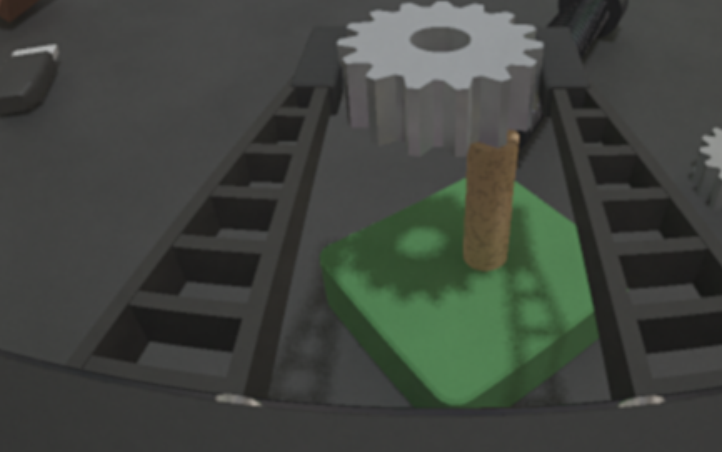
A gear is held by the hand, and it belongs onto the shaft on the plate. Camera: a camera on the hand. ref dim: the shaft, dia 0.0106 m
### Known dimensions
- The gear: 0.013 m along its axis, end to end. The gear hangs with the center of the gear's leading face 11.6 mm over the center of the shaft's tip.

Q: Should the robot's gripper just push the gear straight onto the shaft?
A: Not yet. Tilt the gear's back end 2.1° to the near side, pivoting on its leading end. Shift the gear 11 mm right and 5 mm to the far side. Then push it straight on.
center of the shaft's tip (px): (493, 136)
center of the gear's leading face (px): (440, 100)
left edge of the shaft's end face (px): (467, 135)
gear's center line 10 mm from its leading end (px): (440, 53)
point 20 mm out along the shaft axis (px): (498, 51)
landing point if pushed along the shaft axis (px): (439, 149)
